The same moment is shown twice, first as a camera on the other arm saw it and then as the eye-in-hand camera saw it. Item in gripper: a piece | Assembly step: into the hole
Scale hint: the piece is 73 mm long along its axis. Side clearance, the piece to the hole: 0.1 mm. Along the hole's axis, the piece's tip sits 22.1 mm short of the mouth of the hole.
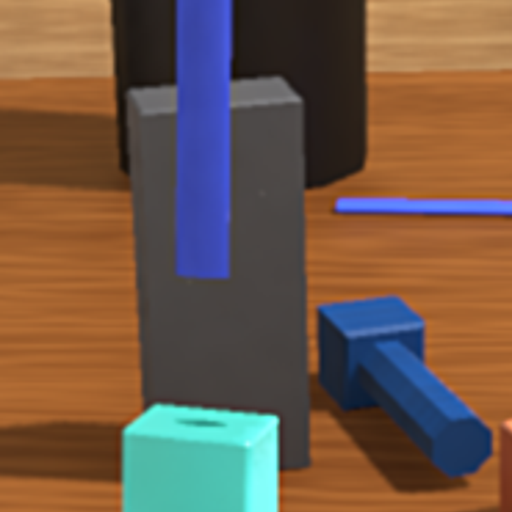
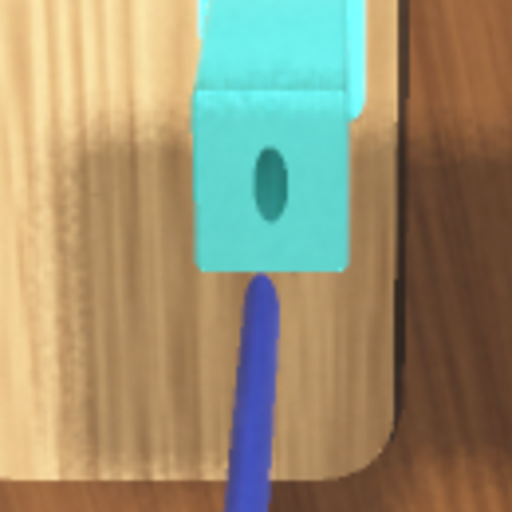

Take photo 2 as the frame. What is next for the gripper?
It's lined up and straight, so slide it straight in.
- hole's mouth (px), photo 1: x=200, y=423
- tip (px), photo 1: x=202, y=275
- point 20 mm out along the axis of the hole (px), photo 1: x=201, y=289
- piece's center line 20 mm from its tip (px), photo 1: x=203, y=137
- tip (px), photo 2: x=261, y=314
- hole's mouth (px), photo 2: x=270, y=184
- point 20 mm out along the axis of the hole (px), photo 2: x=262, y=301
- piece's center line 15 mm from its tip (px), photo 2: x=252, y=426
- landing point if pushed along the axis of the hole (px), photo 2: x=270, y=184
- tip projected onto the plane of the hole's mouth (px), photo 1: x=201, y=423

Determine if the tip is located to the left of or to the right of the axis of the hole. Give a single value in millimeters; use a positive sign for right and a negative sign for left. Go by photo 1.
0.1
